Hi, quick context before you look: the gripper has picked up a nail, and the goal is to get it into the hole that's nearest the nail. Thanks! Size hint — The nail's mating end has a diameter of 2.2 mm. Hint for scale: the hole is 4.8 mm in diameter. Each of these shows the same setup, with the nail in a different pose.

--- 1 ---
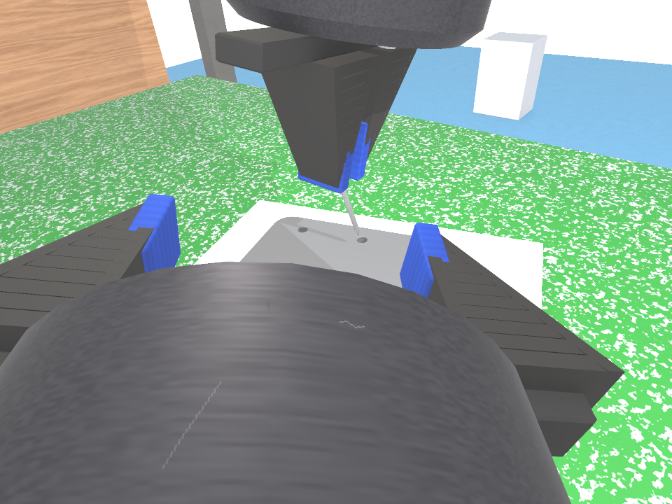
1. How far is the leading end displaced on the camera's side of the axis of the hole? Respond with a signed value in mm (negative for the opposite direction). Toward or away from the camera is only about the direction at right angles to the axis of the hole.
6.5
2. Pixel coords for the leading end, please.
(358, 235)
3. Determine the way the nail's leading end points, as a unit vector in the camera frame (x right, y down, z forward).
[0.28, 0.67, 0.69]

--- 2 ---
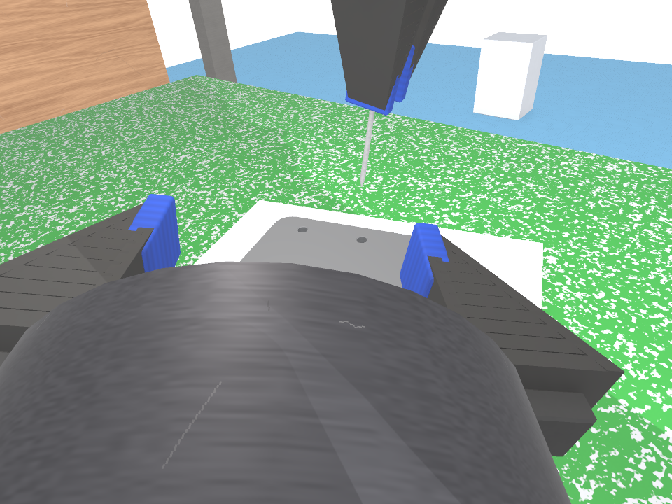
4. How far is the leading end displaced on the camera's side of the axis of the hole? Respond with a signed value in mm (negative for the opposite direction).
1.1
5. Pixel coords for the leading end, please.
(361, 186)
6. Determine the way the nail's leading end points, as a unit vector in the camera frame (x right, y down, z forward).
[-0.13, 0.97, 0.23]

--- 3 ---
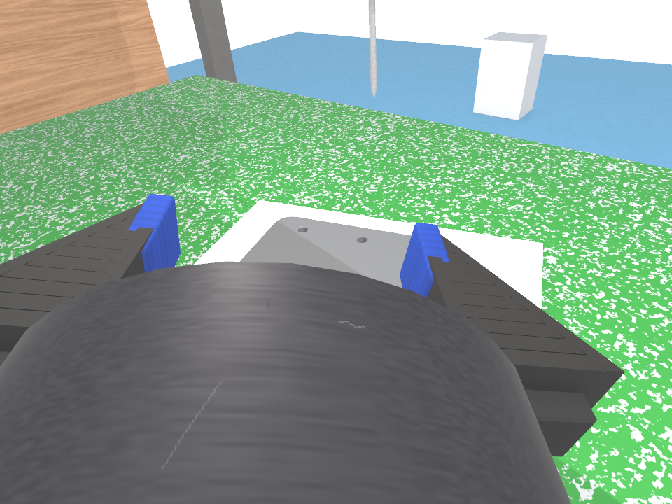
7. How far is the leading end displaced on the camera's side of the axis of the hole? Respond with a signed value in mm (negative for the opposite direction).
3.5
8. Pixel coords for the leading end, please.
(374, 97)
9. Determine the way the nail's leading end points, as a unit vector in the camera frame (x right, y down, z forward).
[0.07, 0.84, 0.53]

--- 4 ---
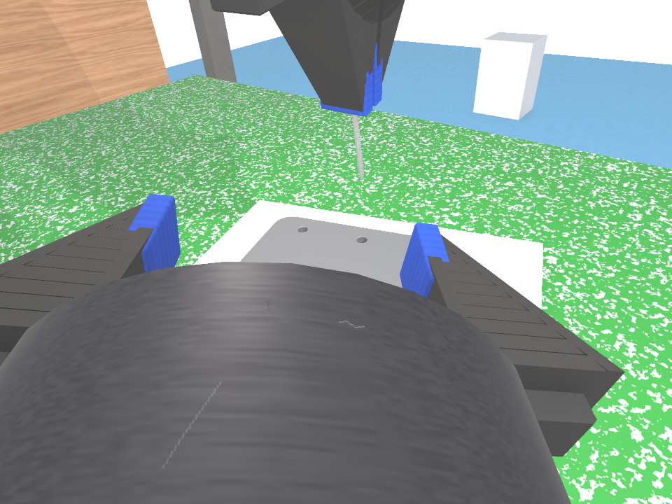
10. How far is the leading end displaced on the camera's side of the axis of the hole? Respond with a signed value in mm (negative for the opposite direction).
-1.4
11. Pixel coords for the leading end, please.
(362, 180)
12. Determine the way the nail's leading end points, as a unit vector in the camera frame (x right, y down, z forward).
[0.14, 0.73, 0.67]
